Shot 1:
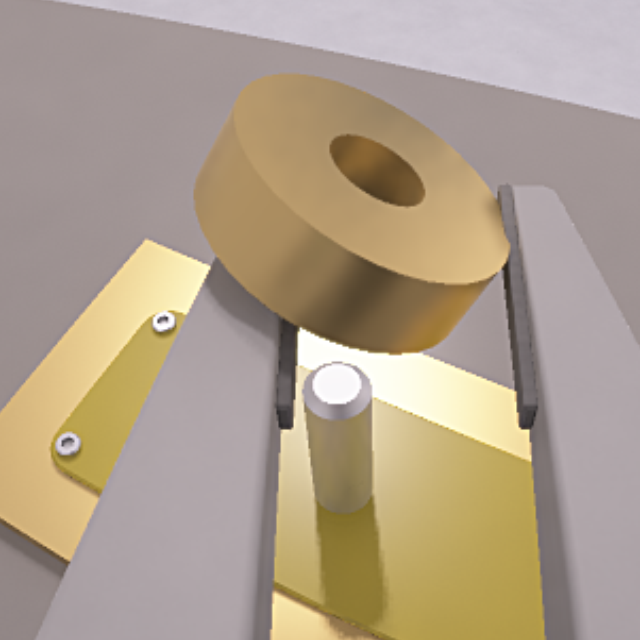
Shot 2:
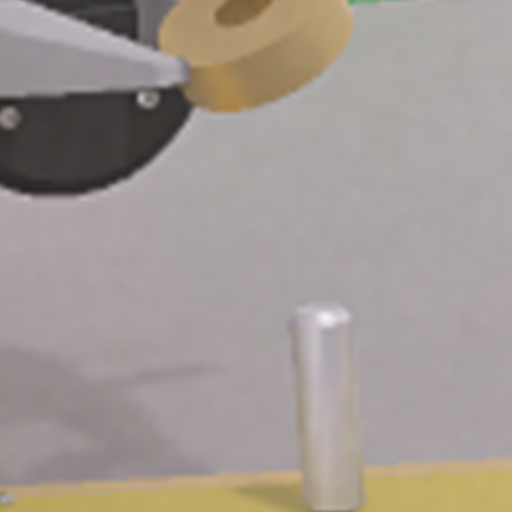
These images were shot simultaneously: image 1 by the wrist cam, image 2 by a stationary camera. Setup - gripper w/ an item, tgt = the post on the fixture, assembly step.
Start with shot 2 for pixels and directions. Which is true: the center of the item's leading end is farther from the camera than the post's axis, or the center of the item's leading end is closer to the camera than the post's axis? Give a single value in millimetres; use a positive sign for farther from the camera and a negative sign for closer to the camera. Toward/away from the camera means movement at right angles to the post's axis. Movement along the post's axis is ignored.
10
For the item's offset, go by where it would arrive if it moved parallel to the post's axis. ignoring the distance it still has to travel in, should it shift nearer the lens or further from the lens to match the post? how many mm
nearer the lens, 10 mm
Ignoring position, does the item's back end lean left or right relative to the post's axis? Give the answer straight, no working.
Left
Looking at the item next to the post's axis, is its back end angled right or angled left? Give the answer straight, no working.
Left
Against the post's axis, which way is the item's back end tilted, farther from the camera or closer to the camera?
Closer
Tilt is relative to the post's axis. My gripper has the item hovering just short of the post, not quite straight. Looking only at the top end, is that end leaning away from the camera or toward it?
Toward the camera.
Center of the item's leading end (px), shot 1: x=331, y=241
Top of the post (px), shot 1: x=336, y=384
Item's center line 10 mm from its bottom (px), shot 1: x=370, y=181
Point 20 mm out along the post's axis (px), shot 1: x=332, y=313
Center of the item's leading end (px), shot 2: x=268, y=53
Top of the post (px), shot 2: x=320, y=308
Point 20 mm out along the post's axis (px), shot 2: x=312, y=208
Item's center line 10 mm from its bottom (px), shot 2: x=247, y=14
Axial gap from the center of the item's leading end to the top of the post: 50 mm
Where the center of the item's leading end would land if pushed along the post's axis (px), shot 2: x=286, y=300
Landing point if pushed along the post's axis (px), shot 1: x=342, y=442
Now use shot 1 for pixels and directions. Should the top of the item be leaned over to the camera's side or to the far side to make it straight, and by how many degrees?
To the camera's side, 10.1 degrees.
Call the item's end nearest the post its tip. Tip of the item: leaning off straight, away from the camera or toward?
Toward
